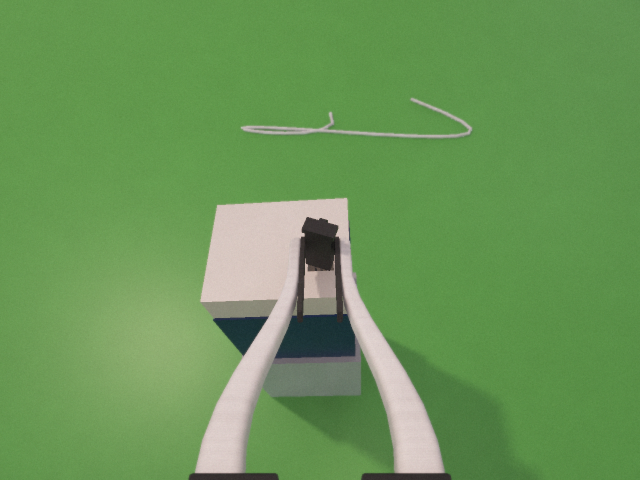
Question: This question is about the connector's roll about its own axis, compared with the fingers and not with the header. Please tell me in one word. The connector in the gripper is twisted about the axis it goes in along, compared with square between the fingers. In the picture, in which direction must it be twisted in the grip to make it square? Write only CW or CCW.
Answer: CCW

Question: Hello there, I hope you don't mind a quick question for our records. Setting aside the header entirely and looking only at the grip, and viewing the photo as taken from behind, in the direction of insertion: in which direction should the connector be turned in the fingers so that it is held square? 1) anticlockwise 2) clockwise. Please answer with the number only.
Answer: 1

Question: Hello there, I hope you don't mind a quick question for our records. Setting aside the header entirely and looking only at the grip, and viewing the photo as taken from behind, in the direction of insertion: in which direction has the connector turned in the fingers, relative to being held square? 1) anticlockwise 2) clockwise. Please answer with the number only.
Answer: 2

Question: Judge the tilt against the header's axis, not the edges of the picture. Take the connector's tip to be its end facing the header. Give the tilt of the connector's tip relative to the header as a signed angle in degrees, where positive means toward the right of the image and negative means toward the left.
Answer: -5.0°

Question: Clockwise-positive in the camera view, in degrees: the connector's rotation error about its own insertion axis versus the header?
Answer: 18.9°

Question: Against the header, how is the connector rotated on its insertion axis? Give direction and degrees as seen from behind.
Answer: Clockwise 18.9°
